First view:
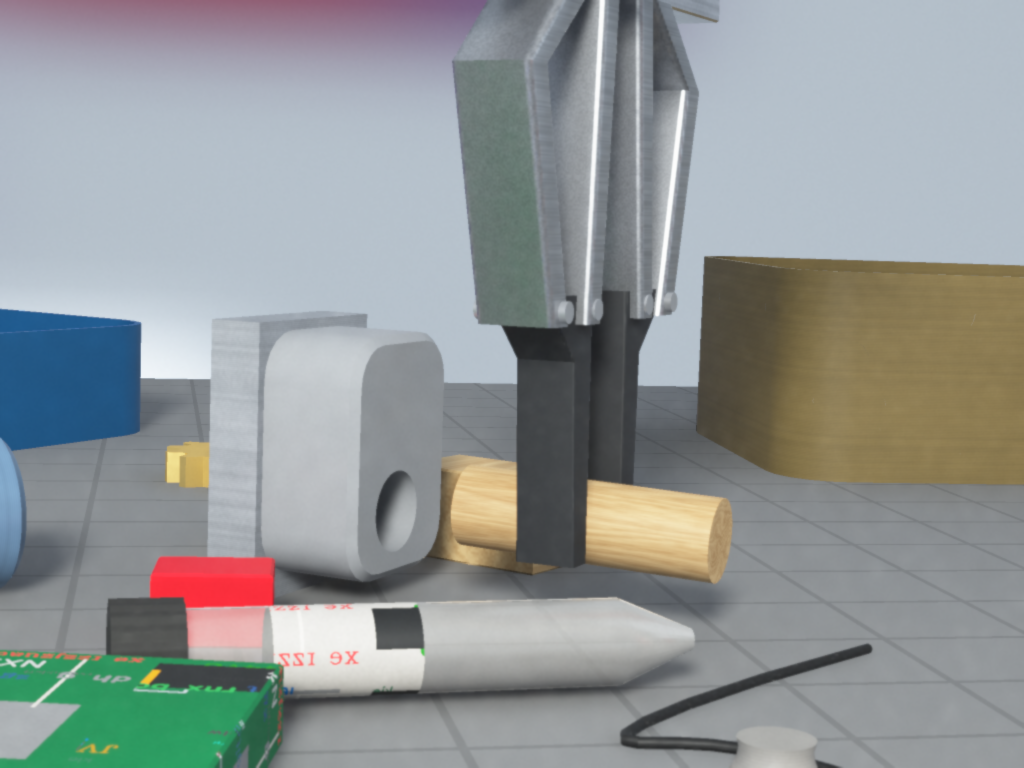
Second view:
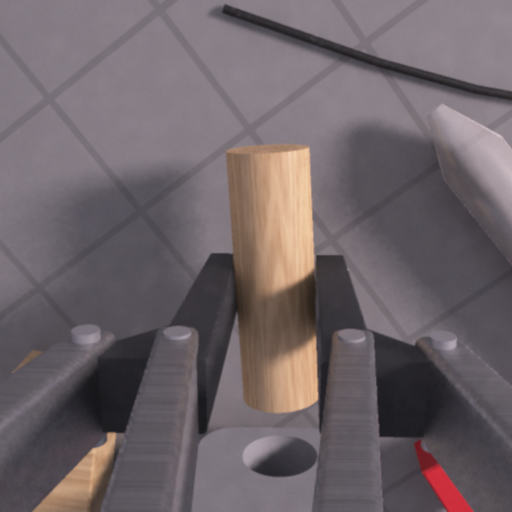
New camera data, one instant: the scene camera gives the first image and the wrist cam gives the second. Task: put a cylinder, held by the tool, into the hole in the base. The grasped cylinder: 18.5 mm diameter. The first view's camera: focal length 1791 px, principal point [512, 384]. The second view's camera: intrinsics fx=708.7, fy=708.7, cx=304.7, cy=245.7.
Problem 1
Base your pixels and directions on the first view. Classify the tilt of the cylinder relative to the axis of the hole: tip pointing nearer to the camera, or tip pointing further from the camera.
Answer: Nearer
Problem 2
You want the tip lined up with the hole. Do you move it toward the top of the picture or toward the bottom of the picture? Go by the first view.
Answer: Down
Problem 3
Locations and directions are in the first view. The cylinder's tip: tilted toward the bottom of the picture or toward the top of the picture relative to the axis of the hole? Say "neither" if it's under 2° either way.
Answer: neither
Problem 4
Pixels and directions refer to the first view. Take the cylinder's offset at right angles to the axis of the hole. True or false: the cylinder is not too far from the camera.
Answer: True
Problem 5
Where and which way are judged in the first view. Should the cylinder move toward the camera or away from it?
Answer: away
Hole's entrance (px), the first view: [396, 511]
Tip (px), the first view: [468, 504]
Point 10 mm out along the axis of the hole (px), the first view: [434, 515]
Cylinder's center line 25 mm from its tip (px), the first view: [570, 519]
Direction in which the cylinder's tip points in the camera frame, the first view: [-0.92, -0.11, 0.37]
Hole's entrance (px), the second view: [280, 455]
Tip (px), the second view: [281, 395]
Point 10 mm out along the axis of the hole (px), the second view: [280, 419]
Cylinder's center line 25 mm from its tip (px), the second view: [276, 296]
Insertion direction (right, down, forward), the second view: [-0.02, 0.96, 0.27]
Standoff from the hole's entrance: 0.0188 m
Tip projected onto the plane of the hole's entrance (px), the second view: [281, 463]
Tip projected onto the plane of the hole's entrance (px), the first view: [396, 496]
